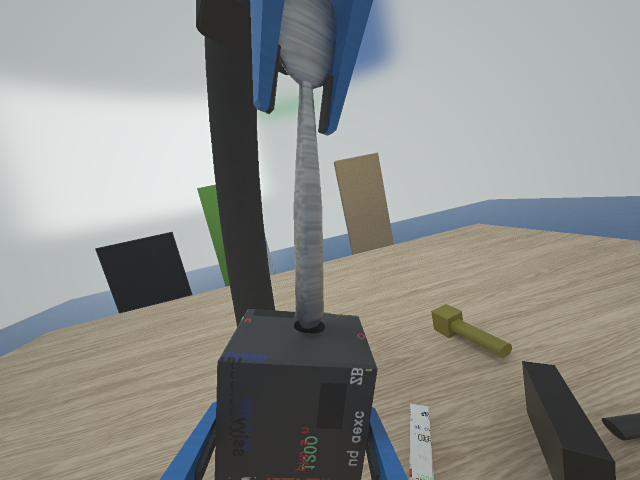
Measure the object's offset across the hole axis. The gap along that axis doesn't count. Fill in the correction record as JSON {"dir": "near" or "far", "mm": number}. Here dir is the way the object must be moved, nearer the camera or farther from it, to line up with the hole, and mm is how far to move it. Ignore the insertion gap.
{"dir": "far", "mm": 3.0}
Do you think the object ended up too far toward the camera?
Yes
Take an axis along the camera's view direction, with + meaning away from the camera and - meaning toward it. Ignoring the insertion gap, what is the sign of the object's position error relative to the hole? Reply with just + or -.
-
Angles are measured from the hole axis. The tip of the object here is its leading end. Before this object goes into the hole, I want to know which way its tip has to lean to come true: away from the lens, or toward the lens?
Away from the lens
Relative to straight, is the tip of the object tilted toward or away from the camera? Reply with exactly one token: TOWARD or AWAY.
TOWARD
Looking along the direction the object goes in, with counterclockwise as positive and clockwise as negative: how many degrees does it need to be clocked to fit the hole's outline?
-30°
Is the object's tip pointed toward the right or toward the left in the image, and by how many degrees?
Toward the right, 6°
